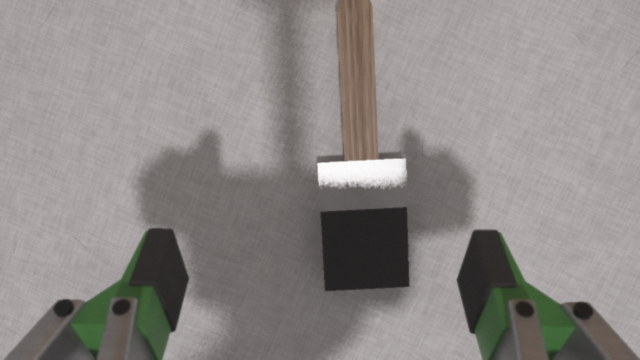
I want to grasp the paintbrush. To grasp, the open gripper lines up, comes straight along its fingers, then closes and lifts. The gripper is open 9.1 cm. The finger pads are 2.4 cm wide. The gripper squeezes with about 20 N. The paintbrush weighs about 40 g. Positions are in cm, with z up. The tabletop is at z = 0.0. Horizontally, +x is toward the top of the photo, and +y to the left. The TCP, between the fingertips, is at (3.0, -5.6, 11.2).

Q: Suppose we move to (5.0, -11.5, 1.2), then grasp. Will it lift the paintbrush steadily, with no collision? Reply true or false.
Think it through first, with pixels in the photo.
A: Open fingertips: (348, 163) and (520, 164)
Their height above the table: 1.2 cm
Way in: a finger hits the paintbrush at (335, 194).
Answer: false

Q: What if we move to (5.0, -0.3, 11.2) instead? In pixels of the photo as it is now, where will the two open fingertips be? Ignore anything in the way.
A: (11, 194) and (296, 195)

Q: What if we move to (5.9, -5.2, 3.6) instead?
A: (219, 149) and (410, 149)

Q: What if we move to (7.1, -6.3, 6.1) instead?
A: (230, 124) and (447, 125)

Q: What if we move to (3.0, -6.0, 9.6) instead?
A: (205, 241) and (460, 242)

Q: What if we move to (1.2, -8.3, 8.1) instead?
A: (274, 275) and (506, 277)

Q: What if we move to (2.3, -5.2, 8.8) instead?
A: (189, 253) and (430, 254)

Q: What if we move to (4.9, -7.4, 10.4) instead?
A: (239, 193) and (512, 194)

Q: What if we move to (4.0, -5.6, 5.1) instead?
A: (222, 194) and (423, 194)
